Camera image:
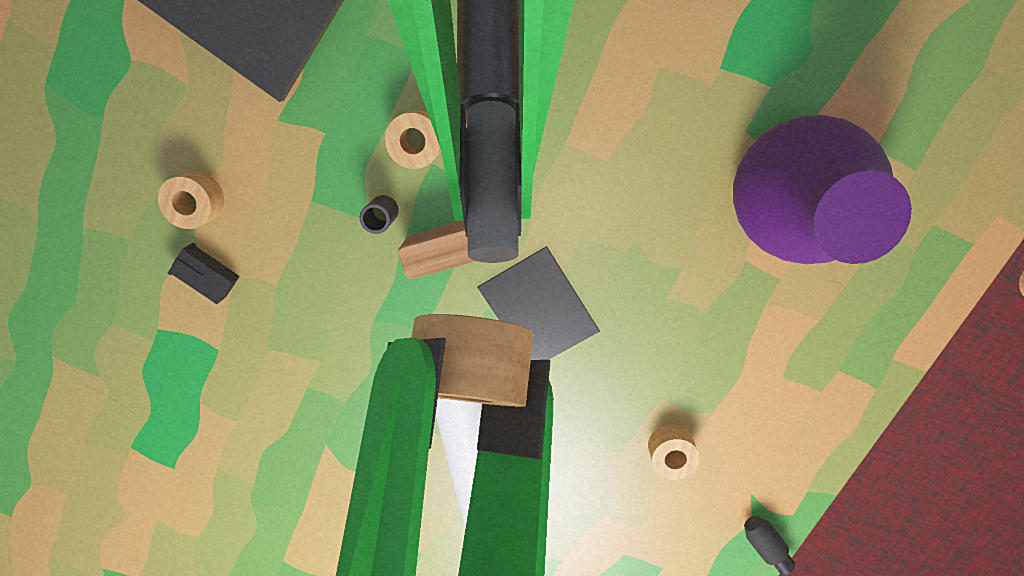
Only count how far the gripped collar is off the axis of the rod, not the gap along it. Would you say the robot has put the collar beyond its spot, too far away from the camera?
No

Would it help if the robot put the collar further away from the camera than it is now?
Yes

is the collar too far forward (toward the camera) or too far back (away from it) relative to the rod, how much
too far forward, 3.2 mm

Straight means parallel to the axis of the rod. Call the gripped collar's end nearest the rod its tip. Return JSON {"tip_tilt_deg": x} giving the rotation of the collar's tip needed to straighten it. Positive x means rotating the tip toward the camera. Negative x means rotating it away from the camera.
{"tip_tilt_deg": -4}

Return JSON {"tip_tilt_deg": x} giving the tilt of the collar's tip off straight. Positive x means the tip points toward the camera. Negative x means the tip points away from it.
{"tip_tilt_deg": 4}

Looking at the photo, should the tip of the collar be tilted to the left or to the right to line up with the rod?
To the left.

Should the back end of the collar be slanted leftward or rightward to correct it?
It should be slanted rightward.

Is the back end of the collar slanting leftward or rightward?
It slants leftward.

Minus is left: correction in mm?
4.4 mm
